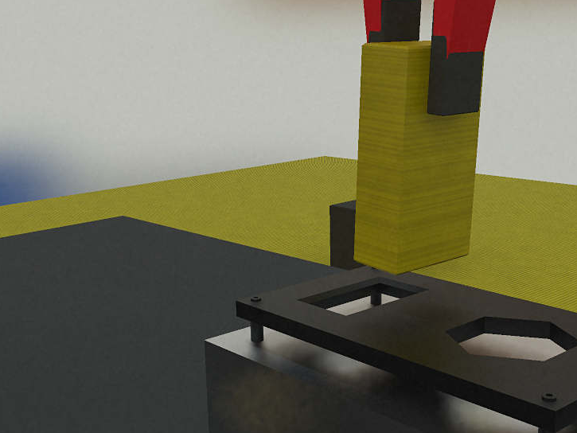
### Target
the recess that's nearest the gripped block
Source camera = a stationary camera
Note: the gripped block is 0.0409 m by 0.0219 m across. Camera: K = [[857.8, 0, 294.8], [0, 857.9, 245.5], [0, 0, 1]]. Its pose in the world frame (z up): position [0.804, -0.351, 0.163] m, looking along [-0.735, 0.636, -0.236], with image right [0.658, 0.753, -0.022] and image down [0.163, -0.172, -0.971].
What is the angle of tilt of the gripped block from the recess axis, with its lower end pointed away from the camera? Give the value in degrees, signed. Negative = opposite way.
3
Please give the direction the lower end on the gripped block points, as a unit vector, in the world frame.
[-0.07, 0.01, -1.00]
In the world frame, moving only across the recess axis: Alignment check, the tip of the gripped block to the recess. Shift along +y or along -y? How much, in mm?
12.6 mm -y
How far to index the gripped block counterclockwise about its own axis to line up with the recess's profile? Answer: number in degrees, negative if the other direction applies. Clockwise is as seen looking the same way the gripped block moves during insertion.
1
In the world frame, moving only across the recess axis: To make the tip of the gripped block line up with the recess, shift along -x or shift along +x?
-x
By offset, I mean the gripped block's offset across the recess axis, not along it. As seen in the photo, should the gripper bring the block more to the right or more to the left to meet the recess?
It should bring it more to the left.
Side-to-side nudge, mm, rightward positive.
-18.4 mm
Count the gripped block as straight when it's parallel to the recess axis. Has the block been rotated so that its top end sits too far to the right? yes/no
yes
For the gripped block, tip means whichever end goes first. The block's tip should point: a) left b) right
b
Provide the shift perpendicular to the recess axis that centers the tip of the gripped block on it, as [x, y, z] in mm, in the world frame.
[-13.5, -12.6, 0.0]
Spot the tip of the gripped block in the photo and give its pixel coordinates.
(412, 258)
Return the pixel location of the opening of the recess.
(363, 294)
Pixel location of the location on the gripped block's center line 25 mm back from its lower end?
(415, 195)
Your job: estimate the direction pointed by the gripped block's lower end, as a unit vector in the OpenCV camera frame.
[-0.02, 0.96, 0.29]
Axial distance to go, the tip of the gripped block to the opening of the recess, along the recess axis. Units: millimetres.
14.4 mm
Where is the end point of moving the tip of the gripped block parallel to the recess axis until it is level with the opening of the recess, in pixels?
(411, 295)
